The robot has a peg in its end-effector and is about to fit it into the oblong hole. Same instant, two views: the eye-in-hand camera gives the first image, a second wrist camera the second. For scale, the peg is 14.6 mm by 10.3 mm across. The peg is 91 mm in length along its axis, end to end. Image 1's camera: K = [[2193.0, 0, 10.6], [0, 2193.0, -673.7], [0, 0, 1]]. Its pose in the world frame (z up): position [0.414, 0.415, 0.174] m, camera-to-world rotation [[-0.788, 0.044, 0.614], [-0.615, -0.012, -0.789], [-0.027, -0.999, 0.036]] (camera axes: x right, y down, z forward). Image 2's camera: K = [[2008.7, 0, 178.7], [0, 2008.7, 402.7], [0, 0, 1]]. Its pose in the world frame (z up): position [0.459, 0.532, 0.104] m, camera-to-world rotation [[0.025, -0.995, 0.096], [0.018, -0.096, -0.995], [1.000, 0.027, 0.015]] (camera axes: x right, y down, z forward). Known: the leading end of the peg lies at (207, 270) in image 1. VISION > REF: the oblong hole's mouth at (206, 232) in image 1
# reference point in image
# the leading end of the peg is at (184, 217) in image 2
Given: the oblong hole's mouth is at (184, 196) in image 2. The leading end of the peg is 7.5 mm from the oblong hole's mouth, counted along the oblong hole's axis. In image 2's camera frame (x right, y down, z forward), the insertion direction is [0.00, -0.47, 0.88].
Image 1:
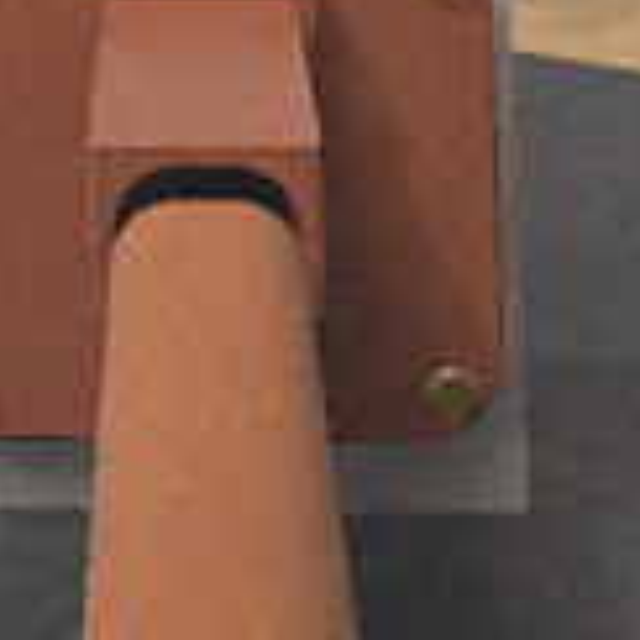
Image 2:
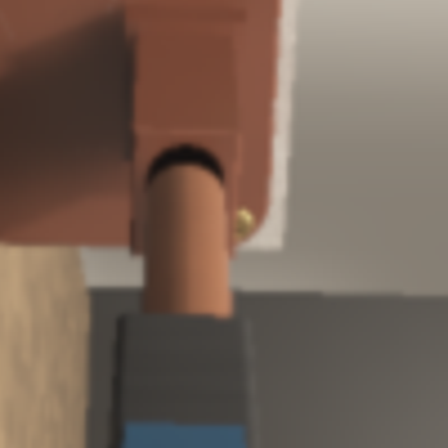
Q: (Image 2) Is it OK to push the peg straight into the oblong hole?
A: Yes. It's lined up and straight, so push it straight in.
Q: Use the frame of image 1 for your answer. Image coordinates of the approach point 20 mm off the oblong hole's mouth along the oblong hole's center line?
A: (209, 340)
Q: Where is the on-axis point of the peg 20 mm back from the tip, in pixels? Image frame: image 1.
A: (211, 388)
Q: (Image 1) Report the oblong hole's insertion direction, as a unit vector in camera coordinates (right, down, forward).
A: [0.08, 0.03, 1.00]
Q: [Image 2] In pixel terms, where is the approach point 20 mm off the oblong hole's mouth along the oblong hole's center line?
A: (185, 256)
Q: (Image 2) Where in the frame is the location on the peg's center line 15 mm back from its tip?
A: (184, 264)
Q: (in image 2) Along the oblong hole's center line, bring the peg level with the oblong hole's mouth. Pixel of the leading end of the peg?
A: (184, 196)
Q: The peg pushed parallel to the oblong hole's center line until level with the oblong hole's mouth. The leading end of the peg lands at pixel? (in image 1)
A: (206, 233)
